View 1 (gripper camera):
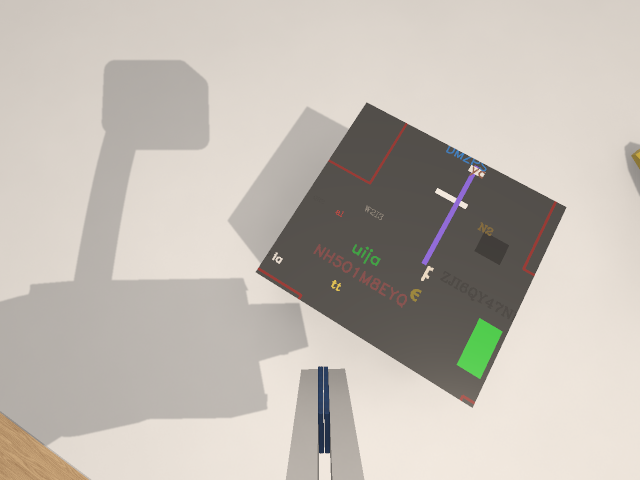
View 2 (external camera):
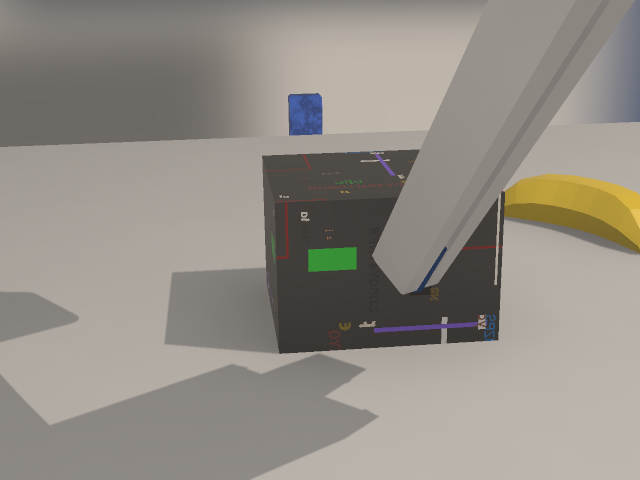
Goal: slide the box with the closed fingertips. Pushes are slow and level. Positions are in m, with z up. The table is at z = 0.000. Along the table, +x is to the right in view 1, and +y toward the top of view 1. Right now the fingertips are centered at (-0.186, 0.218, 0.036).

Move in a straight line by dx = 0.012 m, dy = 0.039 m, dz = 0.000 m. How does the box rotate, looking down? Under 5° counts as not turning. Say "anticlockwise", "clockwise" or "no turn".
clockwise

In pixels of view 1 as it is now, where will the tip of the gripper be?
(354, 279)

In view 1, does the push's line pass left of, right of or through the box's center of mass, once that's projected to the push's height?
Left of it
